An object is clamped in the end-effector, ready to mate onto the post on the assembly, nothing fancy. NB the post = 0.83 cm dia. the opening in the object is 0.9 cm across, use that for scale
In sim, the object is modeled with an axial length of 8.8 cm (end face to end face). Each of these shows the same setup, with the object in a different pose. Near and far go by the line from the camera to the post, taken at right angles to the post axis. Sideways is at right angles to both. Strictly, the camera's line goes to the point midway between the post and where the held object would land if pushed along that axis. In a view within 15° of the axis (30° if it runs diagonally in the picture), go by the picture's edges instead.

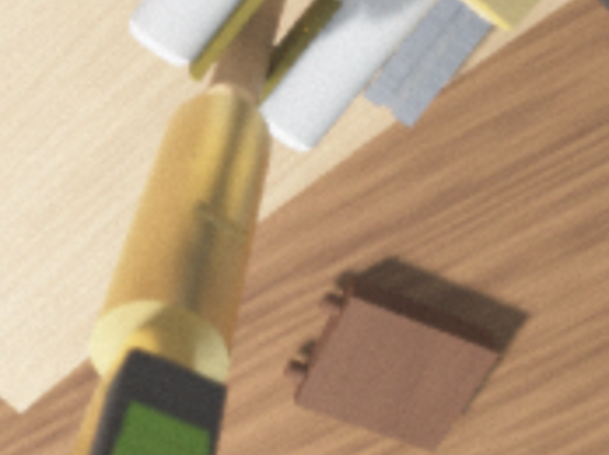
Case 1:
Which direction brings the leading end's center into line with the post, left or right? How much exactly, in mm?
0 mm
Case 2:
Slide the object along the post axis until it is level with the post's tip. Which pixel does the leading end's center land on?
(229, 107)
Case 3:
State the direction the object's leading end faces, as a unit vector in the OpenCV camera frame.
[0.00, -0.72, 0.69]

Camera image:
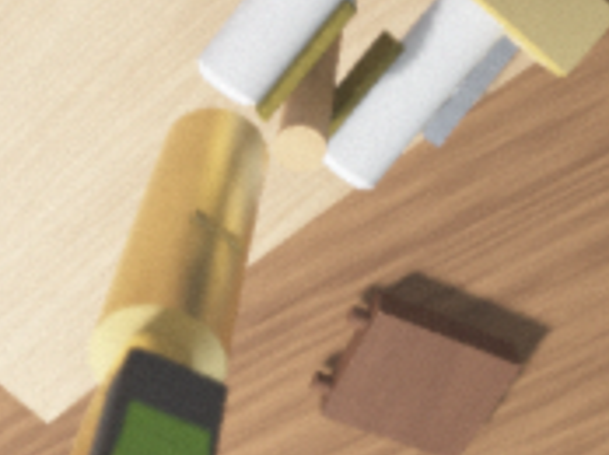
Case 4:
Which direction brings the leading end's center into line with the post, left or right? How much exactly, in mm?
right, 12 mm
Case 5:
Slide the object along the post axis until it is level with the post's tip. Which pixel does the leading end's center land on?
(228, 112)
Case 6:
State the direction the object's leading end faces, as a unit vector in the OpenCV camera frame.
[-0.01, -0.70, 0.72]

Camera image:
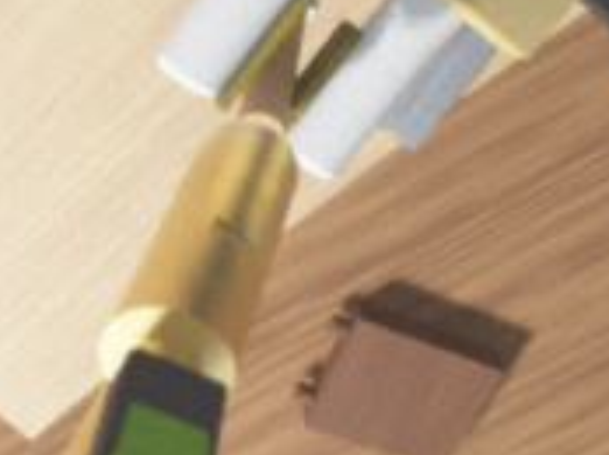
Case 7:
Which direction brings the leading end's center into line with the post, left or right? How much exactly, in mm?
right, 1 mm
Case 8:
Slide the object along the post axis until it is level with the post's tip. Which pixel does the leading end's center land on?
(255, 128)
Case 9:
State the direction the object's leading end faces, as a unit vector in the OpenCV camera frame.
[0.06, -0.67, 0.74]
